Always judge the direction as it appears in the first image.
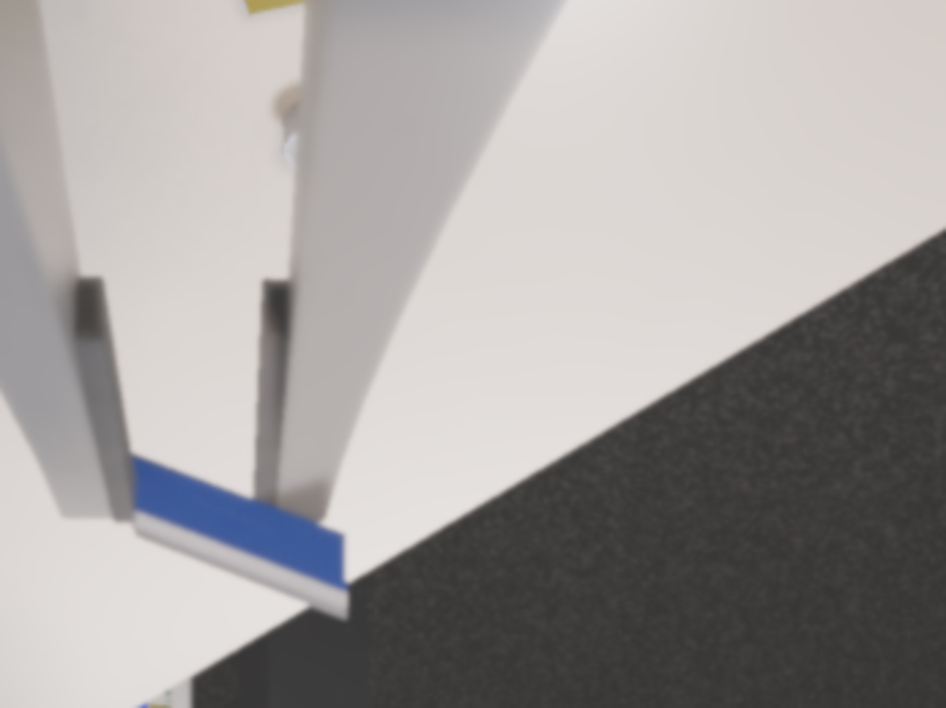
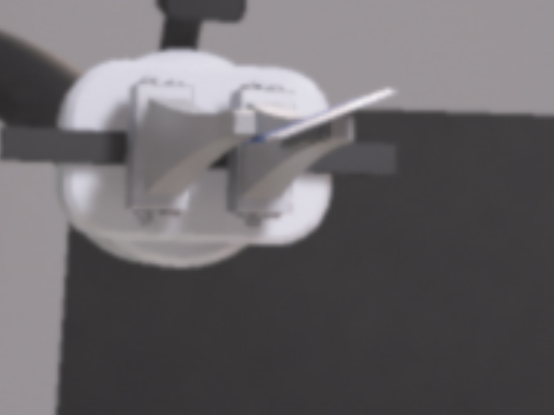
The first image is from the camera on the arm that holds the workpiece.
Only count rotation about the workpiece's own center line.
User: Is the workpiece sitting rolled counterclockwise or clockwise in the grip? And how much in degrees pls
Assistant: Clockwise, 23.3 degrees
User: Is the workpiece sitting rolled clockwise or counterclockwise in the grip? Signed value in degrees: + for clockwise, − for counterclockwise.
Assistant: 23.3
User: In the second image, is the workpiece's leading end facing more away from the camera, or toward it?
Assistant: Toward
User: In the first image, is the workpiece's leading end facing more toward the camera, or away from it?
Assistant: Away
